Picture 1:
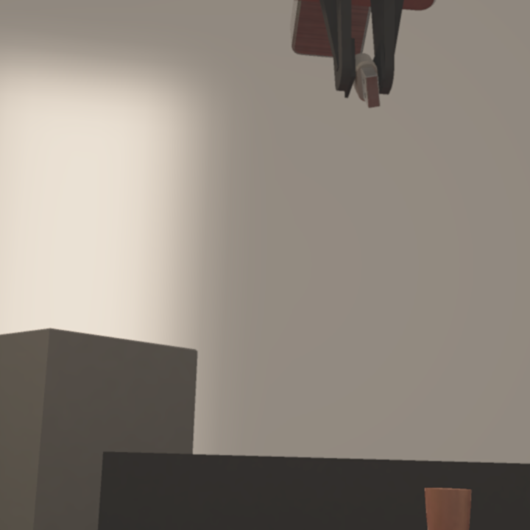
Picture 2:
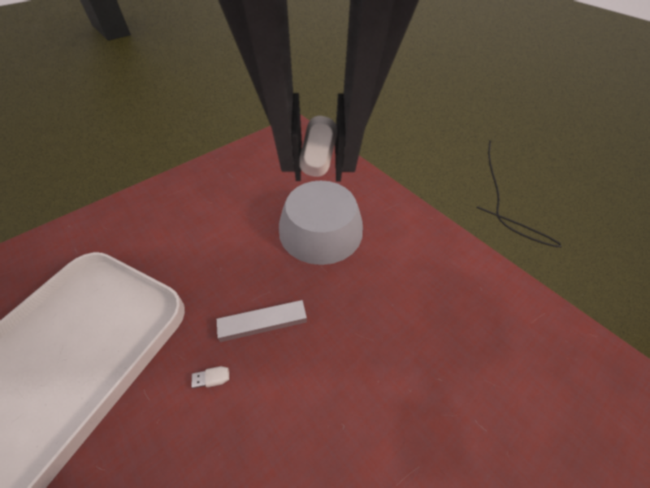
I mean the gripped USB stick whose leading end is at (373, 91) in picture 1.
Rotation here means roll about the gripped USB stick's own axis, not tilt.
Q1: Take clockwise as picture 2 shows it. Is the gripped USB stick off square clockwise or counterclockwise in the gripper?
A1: clockwise
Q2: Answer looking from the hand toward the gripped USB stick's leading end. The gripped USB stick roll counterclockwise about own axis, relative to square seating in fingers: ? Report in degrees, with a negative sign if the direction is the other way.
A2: -14
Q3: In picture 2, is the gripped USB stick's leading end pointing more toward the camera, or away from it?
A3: away
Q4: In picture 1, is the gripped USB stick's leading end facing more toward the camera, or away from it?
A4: toward
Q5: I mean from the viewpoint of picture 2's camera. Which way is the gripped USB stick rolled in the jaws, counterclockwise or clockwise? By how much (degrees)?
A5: clockwise, 14 degrees
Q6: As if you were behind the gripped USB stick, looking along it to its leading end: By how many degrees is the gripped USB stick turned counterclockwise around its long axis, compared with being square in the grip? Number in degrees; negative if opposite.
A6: -14
